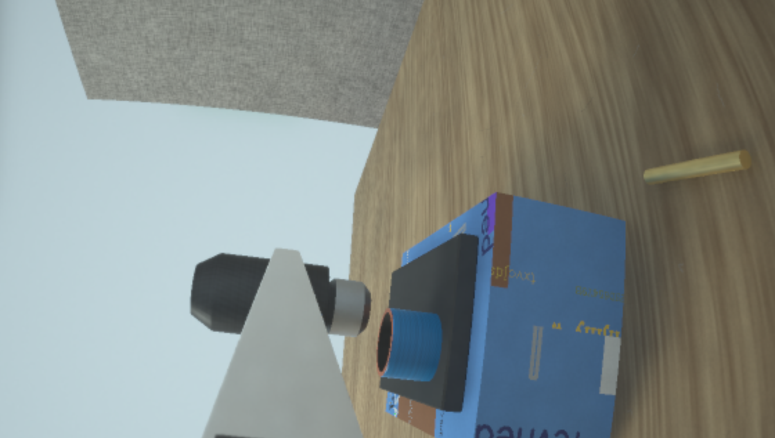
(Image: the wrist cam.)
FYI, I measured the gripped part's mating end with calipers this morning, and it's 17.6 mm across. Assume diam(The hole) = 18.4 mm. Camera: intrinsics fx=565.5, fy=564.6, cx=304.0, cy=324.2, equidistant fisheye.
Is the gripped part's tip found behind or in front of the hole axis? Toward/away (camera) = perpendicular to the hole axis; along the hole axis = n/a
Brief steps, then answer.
Tip at (366, 310), hole at (384, 342)
Gap along the axis ≈ 5.5 mm
Pushed straight in, it lands at (383, 312)
Its miss has a component of 4.0 px away from the viewer
Scale that way ≈ 0.66 px/mm
Offset = 4.0 / 0.66 = 6.1 mm
Answer: Behind
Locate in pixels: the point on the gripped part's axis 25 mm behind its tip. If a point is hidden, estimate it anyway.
(287, 300)
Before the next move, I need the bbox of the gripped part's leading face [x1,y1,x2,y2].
[362, 291, 371, 329]
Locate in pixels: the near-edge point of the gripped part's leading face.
(370, 310)
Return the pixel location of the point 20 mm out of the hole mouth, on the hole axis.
(319, 334)
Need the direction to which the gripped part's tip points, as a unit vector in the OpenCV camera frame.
[0.99, 0.12, 0.09]
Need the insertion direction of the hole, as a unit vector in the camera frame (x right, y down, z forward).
[0.99, 0.12, 0.07]
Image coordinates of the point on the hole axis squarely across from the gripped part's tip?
(366, 340)
